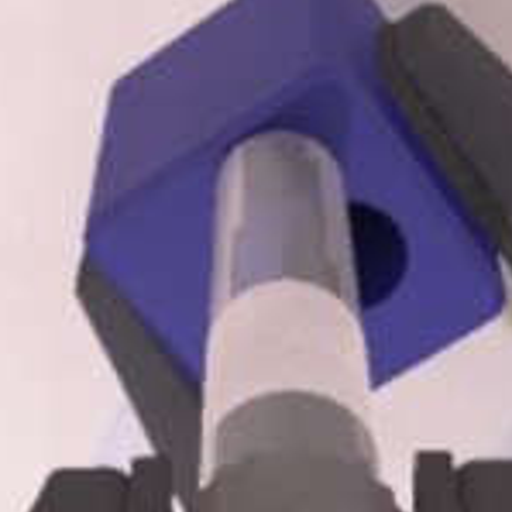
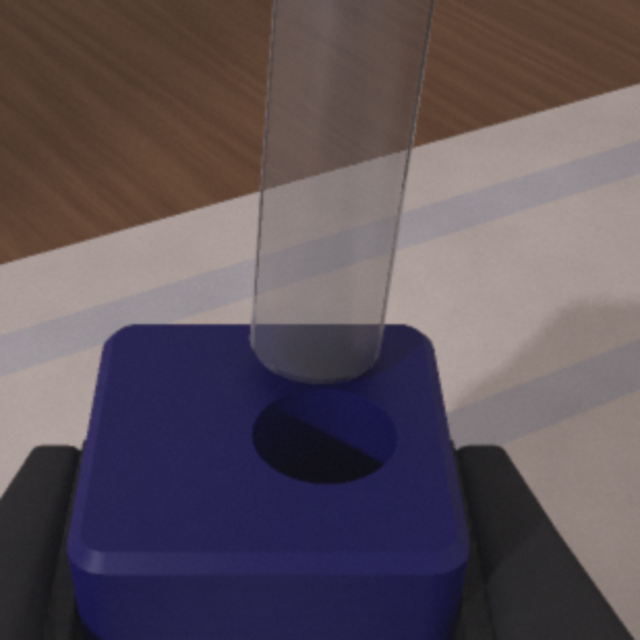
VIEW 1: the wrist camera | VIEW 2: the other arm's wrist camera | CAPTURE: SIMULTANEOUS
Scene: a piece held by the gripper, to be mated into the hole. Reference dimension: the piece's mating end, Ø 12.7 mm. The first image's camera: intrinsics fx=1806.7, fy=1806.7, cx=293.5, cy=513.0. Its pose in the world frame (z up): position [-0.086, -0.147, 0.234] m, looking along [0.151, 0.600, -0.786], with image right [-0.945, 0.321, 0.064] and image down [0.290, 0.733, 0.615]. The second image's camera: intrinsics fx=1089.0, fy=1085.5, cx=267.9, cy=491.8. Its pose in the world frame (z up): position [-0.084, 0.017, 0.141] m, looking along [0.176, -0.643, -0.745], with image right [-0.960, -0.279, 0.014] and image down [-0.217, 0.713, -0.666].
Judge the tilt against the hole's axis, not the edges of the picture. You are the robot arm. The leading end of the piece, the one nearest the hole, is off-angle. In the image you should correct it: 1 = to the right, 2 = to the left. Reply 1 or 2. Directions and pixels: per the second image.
1
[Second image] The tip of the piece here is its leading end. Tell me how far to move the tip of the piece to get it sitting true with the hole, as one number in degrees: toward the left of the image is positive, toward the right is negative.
-3.7°
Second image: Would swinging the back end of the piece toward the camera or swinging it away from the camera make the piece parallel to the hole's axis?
toward
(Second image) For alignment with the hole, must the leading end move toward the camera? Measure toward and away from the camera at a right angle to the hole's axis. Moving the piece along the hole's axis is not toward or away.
yes
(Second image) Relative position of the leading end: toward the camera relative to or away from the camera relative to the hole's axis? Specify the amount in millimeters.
away, 11 mm
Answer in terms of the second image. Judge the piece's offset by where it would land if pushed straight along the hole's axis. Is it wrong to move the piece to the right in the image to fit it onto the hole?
No
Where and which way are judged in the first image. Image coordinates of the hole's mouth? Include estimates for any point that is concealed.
(344, 258)
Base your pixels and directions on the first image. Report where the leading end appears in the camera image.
(279, 189)
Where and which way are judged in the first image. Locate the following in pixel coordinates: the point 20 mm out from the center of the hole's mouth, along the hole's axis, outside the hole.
(352, 355)
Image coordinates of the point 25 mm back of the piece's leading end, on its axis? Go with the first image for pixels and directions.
(283, 281)
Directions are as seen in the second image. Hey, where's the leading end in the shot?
(314, 351)
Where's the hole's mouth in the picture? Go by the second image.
(324, 434)
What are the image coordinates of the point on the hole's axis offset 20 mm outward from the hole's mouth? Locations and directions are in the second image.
(333, 242)
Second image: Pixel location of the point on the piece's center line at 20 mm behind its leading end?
(336, 152)
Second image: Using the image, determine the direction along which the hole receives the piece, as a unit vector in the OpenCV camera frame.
[0.00, 0.72, 0.70]
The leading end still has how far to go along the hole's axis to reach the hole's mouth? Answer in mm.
1 mm
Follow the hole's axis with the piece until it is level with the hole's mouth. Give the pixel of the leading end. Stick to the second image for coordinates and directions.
(313, 362)
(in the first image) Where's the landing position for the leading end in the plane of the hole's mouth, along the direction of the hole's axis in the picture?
(279, 183)
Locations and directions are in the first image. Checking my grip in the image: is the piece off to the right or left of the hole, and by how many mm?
Left, 6 mm
